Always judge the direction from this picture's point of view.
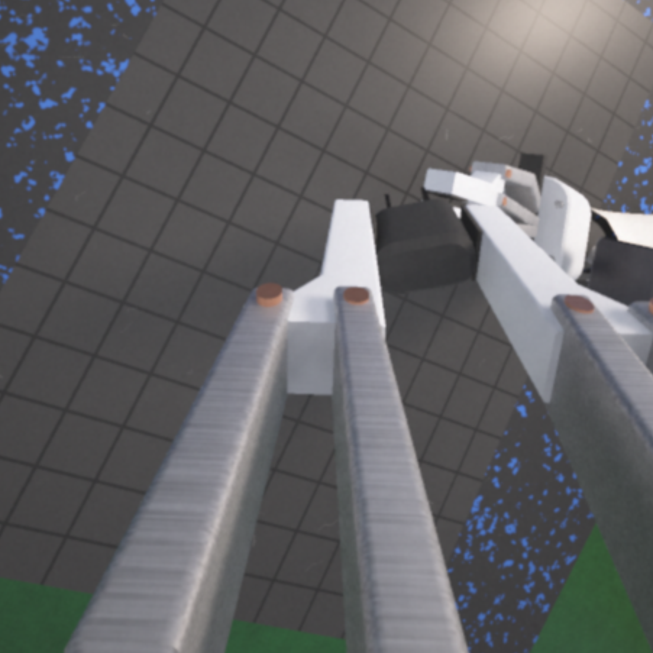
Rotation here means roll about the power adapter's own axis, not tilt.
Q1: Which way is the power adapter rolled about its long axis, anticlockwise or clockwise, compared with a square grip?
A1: Anticlockwise
